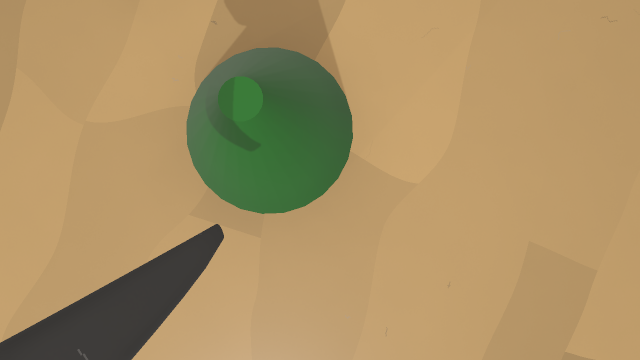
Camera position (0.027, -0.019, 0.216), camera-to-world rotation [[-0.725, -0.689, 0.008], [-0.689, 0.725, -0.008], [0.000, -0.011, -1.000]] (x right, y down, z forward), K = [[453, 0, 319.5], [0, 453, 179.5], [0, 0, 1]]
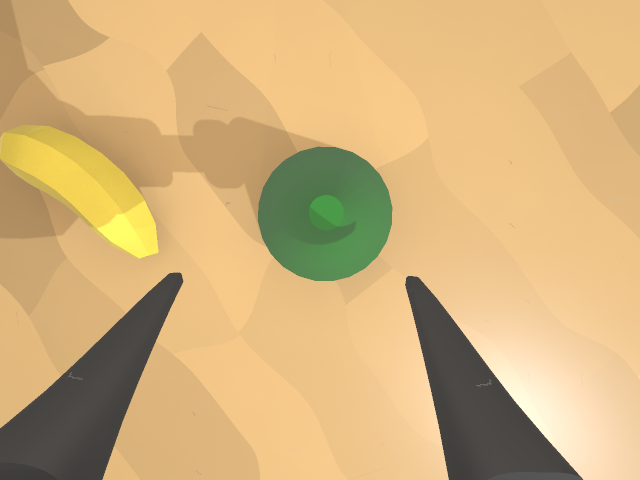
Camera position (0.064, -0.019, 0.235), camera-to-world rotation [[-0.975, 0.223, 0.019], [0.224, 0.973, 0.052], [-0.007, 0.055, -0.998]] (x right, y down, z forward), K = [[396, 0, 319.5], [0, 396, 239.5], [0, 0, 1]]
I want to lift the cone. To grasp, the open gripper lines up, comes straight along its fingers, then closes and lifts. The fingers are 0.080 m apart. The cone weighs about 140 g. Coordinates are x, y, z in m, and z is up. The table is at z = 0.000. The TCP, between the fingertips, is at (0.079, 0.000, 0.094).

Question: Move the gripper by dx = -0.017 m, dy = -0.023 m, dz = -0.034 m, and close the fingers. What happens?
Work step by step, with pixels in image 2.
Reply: Open fingertips: (233, 206) and (415, 209)
Their height above the table: 0.060 m
Way in: clear.
The fingers overlap it by 0.021 m from their tips.
Width at the pads: 0.029 m
Once gripped, the pads press on it about 20° from head-on.
Weight: about 140 g
Center of mass: (325, 214)
The pads can hold that.
Answer: It's held firmly, and lifts cleanly.
